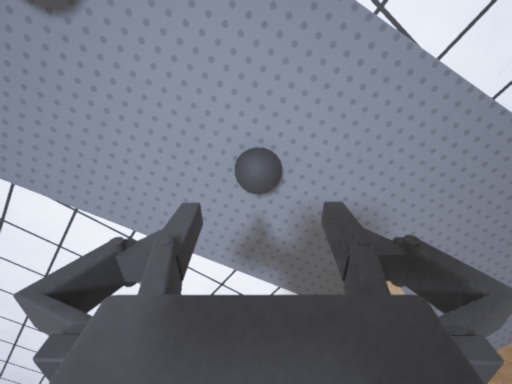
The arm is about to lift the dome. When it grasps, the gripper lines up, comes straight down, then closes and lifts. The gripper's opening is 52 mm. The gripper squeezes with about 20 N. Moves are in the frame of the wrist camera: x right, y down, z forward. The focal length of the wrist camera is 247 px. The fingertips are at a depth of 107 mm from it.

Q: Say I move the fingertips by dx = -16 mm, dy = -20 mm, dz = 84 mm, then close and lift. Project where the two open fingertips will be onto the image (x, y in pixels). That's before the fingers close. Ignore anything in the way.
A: (204, 178) and (272, 178)

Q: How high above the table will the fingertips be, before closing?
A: 13 mm

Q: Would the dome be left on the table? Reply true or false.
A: true
